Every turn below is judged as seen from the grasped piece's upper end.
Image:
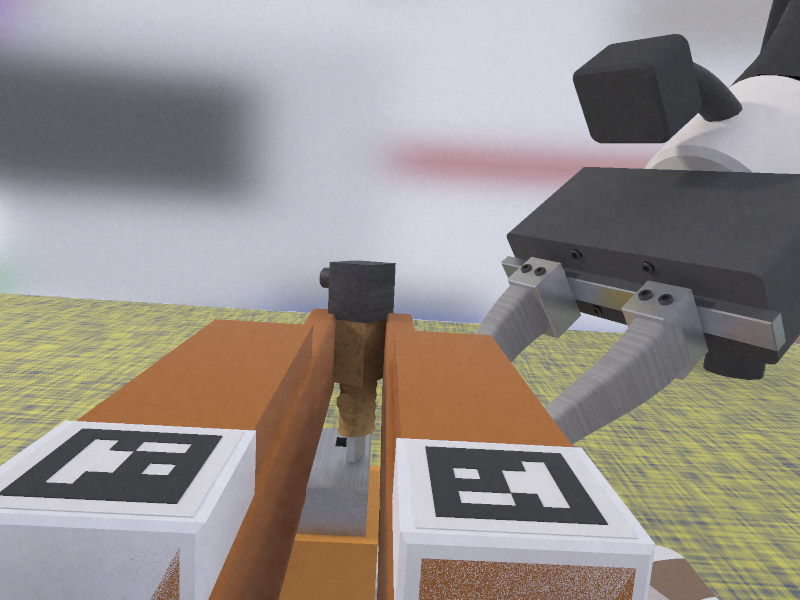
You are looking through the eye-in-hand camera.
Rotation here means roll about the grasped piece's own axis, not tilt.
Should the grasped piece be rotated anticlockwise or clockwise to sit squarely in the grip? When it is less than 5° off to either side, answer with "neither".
anticlockwise
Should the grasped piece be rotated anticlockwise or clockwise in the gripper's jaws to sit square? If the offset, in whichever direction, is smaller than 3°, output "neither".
anticlockwise
